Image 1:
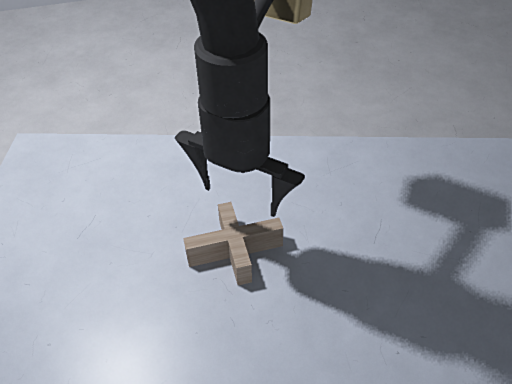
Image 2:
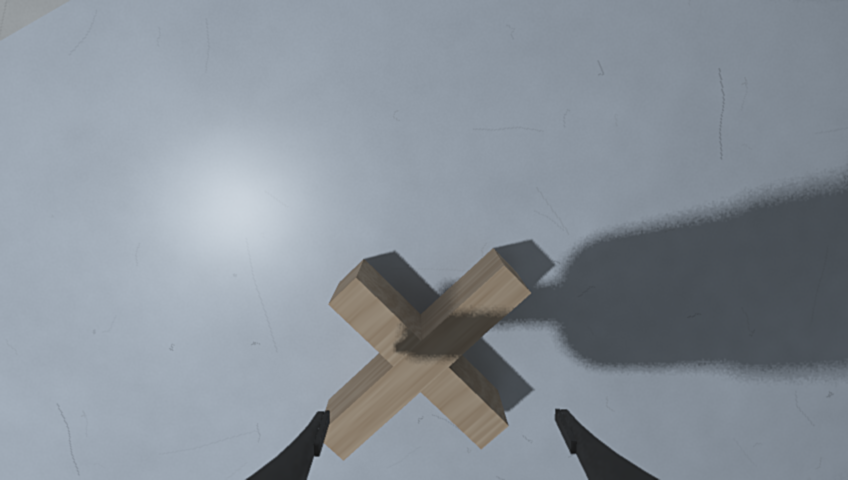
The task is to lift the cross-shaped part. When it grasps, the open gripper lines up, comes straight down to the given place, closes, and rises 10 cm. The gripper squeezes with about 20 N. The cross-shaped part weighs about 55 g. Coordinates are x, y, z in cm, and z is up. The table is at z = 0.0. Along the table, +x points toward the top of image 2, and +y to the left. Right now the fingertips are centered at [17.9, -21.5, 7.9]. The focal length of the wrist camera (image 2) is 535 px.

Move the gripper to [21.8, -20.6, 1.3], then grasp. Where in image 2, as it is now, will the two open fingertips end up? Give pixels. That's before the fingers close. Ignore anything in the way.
[330, 251] and [498, 250]

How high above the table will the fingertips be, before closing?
1.3 cm

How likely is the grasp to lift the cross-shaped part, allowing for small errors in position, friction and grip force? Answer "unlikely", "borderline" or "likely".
unlikely
